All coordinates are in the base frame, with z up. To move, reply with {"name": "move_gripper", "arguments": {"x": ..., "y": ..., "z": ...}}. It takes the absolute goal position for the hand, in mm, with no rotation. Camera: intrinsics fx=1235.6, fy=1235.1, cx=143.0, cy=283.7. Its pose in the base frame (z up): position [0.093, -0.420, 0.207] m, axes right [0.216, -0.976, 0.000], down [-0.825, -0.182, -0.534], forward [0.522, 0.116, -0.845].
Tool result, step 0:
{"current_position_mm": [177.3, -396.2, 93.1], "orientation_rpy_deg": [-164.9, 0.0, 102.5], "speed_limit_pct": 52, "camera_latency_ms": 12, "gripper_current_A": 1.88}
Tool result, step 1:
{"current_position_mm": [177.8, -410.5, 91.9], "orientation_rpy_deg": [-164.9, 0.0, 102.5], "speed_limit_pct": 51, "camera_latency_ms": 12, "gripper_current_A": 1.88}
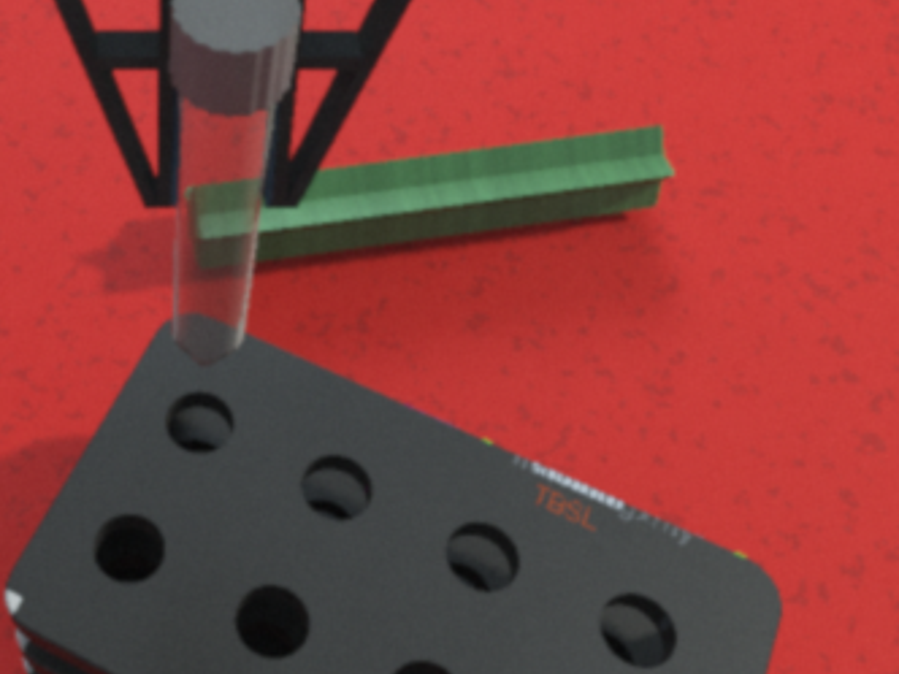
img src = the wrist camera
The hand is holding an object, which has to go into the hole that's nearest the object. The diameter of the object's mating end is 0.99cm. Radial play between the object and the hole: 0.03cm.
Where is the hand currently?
[177.8, -410.5, 91.9]
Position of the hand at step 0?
[177.3, -396.2, 93.1]
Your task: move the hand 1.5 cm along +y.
{"name": "move_gripper", "arguments": {"x": 177.8, "y": -395.5, "z": 91.9}}
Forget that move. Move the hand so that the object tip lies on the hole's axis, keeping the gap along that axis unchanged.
{"name": "move_gripper", "arguments": {"x": 175.1, "y": -410.8, "z": 91.9}}
